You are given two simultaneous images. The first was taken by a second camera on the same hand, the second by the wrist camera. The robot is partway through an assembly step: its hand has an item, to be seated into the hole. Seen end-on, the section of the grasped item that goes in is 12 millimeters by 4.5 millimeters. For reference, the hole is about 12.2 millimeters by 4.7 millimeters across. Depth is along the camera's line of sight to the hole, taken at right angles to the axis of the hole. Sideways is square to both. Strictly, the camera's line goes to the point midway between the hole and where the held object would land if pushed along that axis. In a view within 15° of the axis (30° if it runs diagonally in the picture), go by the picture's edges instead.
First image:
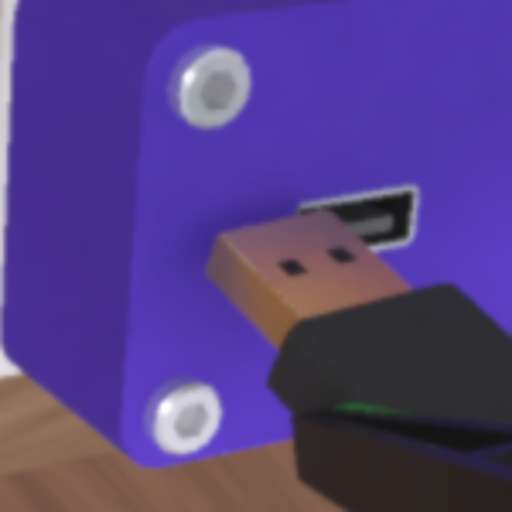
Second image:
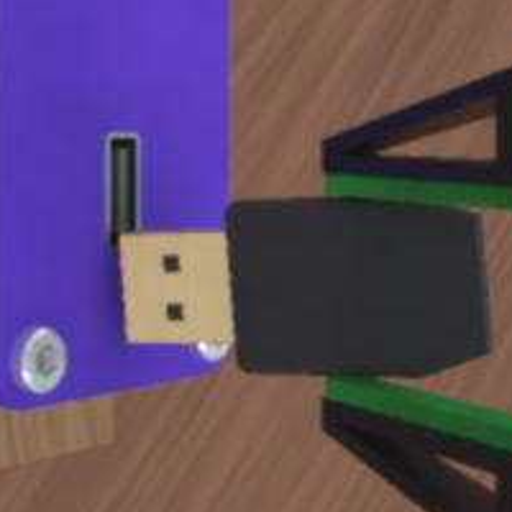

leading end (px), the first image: (265,239)
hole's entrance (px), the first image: (354,224)
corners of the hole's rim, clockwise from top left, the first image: (299,208), (414,189), (408,239), (294,259)
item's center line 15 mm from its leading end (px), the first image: (383,356)
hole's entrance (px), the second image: (122,191)
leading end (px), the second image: (128,286)
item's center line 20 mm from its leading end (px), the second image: (317,284)
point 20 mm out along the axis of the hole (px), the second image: (283,201)
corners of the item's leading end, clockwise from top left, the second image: (117,233), (130,231), (138,337), (125,343)
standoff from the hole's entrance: 1.3 mm
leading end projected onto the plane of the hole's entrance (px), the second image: (119,285)
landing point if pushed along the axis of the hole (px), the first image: (255,234)
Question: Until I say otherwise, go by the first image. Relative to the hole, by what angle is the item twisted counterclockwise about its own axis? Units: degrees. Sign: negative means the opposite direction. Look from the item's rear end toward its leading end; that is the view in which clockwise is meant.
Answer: 0
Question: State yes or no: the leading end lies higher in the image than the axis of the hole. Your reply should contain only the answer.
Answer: no
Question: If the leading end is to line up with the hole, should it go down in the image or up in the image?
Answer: up
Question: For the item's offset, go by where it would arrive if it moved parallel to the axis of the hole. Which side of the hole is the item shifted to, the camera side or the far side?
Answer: The camera side, 9.4 mm.
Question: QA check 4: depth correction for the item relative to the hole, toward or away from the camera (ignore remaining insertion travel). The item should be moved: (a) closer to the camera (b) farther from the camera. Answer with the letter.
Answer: b
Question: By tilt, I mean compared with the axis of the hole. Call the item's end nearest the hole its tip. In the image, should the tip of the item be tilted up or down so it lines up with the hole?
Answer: down
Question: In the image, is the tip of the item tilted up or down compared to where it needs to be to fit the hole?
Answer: up
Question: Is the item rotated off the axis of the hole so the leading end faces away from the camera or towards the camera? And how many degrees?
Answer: towards, 14°
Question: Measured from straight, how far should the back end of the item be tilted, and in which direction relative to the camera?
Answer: 14°, toward the camera
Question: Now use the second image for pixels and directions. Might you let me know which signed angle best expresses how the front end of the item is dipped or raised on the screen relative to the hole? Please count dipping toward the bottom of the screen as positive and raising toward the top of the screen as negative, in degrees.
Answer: +7°
